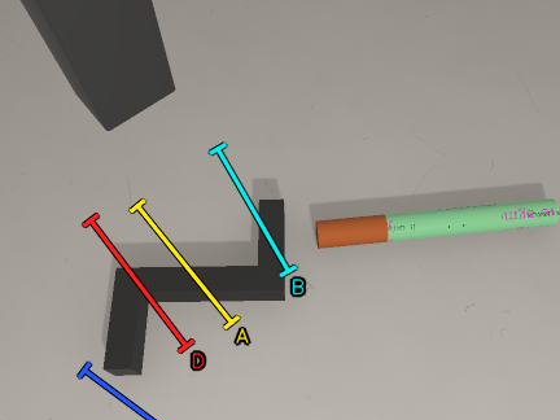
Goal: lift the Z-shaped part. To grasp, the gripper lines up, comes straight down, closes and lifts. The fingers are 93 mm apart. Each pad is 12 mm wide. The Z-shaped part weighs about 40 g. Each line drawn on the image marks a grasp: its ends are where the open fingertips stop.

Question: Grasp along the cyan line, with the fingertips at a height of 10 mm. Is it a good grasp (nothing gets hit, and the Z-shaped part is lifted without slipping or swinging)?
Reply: No.
